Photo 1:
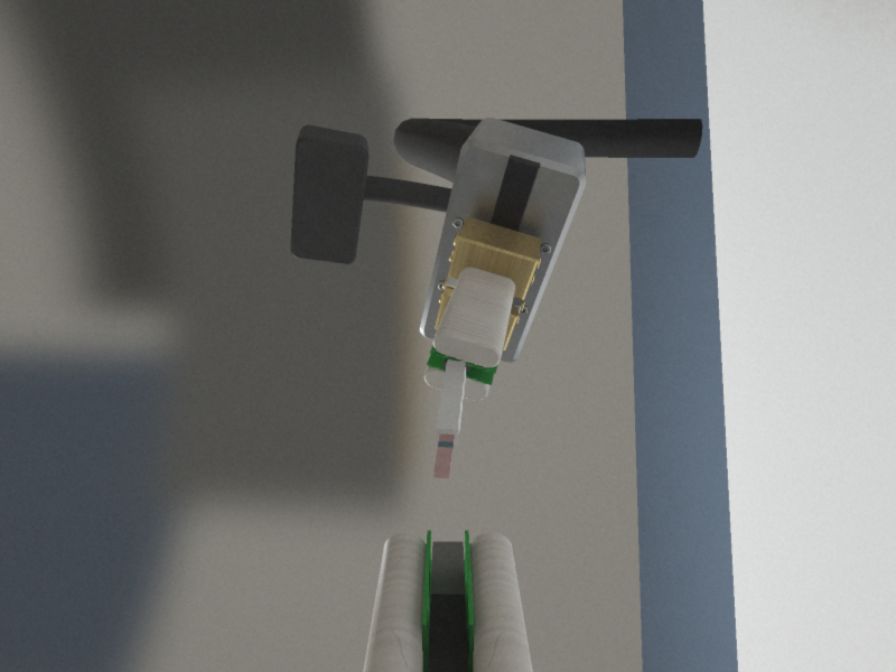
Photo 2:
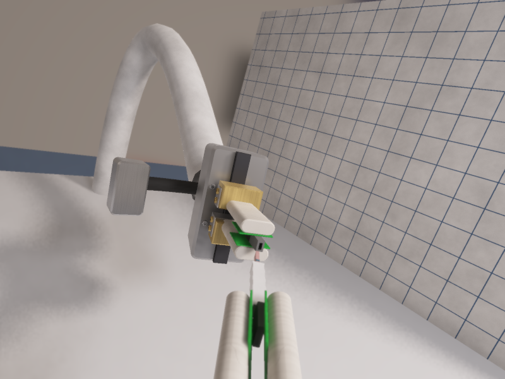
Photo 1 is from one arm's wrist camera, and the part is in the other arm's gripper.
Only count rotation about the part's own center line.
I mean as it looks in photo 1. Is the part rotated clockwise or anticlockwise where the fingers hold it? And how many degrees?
14 degrees anticlockwise
